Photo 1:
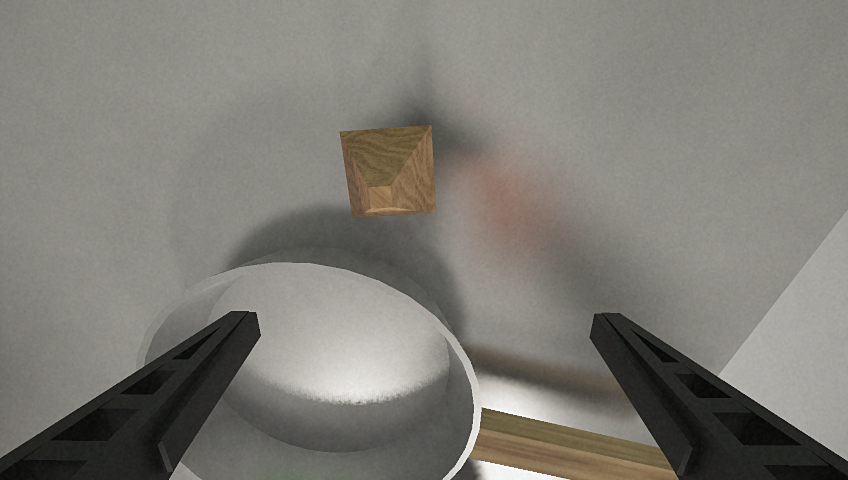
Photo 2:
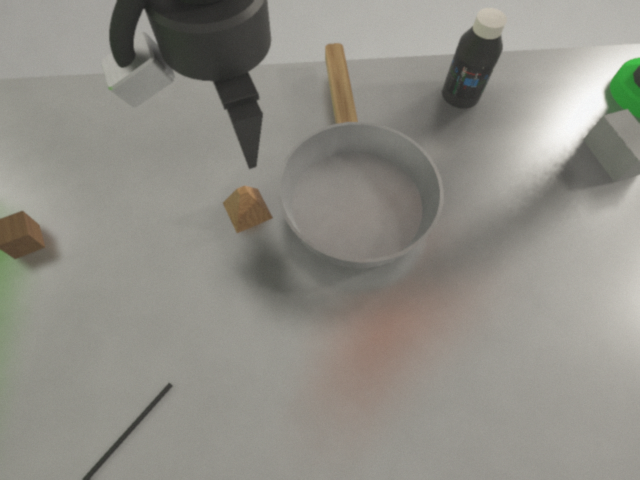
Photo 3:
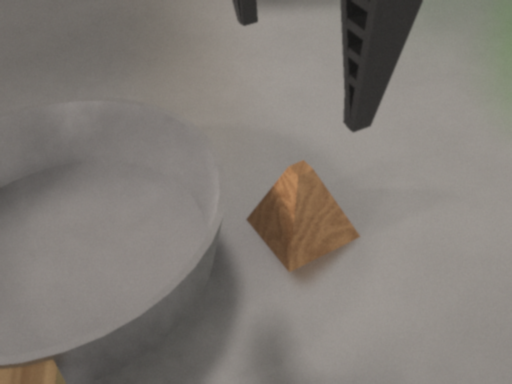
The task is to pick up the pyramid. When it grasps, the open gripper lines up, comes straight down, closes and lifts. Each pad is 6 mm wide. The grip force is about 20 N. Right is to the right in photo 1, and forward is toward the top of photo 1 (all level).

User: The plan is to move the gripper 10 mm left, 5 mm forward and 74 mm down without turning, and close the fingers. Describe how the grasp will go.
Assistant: It's held firmly, and lifts cleanly.
